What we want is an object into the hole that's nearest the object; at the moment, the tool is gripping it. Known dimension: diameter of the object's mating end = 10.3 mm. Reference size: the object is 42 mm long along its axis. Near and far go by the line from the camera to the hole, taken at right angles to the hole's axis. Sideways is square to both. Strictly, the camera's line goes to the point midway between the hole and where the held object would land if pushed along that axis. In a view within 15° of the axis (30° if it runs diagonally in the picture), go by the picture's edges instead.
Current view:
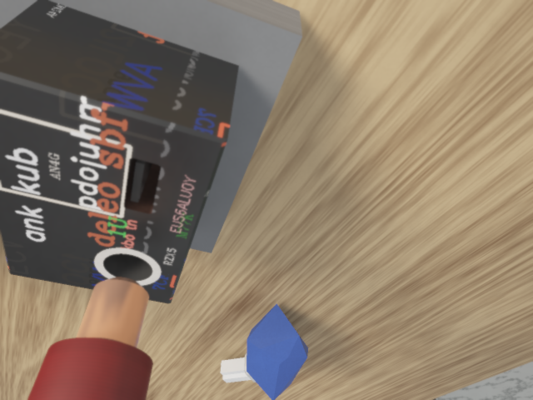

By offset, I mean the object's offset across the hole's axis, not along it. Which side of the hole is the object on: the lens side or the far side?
the lens side
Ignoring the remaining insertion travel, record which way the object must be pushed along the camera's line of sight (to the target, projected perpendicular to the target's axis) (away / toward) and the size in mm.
Away, 5.1 mm
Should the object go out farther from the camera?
Yes
